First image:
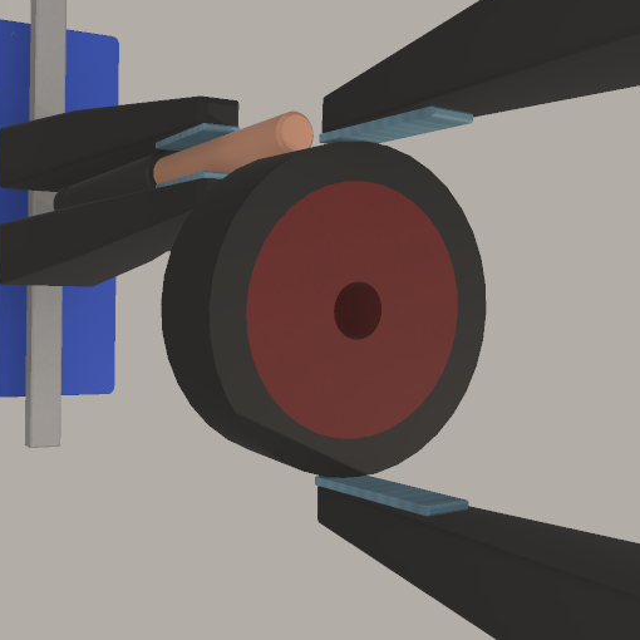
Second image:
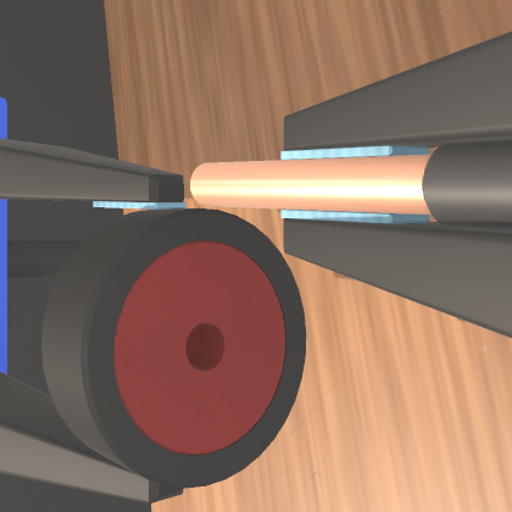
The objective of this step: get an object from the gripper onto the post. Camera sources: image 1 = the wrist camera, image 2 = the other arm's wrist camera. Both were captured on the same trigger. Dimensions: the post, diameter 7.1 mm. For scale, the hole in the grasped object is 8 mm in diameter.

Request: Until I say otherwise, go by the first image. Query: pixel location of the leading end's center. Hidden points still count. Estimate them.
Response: [294, 305]
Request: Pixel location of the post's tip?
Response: [297, 133]
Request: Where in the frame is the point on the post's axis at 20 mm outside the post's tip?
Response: [387, 104]
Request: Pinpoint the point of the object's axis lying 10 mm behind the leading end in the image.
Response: [335, 308]
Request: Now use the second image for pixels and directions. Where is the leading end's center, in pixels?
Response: [205, 346]
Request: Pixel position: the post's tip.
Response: [205, 184]
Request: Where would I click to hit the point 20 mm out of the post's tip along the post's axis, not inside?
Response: [138, 184]
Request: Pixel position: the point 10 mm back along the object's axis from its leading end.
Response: [171, 339]
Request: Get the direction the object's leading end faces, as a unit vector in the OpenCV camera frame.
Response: [0.47, -0.04, -0.88]
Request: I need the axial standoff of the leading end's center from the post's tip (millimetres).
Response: 1.5 mm
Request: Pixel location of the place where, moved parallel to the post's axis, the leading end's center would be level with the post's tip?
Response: [211, 348]
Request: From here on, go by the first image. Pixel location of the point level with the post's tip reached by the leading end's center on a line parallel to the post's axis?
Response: [288, 305]
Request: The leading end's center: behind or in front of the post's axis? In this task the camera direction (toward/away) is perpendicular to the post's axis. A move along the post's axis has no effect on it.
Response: In front
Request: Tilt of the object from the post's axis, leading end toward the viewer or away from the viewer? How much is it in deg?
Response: Away, 1.5 degrees
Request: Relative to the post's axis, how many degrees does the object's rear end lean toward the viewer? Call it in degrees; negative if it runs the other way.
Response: 1.5
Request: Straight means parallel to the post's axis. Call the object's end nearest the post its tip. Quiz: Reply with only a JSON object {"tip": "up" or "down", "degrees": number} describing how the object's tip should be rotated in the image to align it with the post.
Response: {"tip": "down", "degrees": 2.1}
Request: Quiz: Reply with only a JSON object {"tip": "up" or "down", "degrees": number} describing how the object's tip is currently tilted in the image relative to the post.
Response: {"tip": "up", "degrees": 2.1}
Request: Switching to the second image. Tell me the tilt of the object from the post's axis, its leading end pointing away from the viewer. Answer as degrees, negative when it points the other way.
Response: -1.4
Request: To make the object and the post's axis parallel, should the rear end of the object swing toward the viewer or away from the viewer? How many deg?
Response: Toward, 1.4 degrees
